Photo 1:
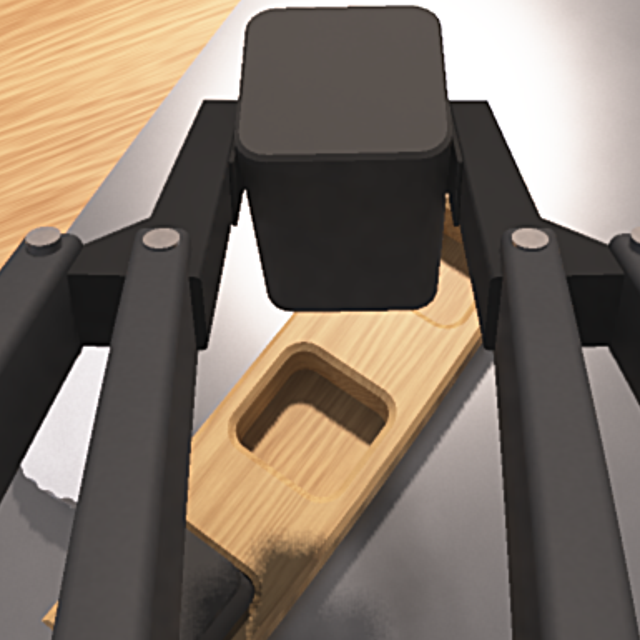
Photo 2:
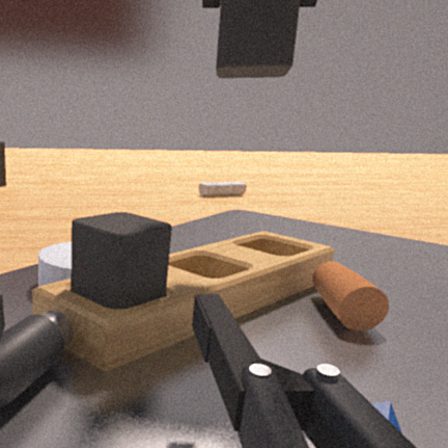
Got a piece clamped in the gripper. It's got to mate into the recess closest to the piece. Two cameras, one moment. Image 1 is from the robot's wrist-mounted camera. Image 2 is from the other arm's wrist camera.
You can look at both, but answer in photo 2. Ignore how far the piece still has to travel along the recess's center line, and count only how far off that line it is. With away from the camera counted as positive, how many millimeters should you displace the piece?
-11.9 mm
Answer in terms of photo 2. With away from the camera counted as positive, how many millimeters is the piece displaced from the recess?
11.9 mm
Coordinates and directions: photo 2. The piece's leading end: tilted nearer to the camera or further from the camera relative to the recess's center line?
Nearer
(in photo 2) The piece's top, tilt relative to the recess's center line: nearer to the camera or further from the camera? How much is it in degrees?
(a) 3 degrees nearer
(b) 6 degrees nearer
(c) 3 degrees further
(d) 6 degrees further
d
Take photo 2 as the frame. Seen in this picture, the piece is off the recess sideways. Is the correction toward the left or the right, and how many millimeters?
Toward the left, 9.6 mm
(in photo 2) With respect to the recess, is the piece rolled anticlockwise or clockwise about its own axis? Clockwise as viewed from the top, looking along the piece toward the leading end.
Anticlockwise
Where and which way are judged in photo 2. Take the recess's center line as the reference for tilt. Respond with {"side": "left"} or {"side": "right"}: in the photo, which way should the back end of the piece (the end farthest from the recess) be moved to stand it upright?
{"side": "right"}
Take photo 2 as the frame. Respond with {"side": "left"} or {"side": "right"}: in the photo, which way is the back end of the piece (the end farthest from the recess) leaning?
{"side": "left"}
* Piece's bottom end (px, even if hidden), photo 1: (351, 240)
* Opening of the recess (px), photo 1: (312, 420)
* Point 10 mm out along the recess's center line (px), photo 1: (311, 410)
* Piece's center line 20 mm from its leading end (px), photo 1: (348, 179)
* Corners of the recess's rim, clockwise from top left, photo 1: (299, 340), (397, 406), (326, 504), (226, 432)
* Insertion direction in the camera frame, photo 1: [-0.01, 0.54, 0.84]
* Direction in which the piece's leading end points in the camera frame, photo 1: [0.03, 0.63, 0.78]
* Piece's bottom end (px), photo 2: (252, 72)
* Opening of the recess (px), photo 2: (206, 263)
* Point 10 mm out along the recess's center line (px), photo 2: (209, 244)
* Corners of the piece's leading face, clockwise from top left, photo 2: (217, 67), (292, 65), (284, 77), (218, 78)
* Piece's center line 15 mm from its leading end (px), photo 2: (255, 35)
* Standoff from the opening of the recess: 88.1 mm
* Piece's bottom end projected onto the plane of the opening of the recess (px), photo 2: (226, 258)
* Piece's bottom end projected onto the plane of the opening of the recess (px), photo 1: (347, 380)
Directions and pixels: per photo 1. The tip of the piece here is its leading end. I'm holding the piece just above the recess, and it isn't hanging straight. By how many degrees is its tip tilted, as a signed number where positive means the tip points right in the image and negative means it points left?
2°
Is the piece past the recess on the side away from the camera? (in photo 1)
Yes
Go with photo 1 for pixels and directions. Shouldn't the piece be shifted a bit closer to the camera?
Yes
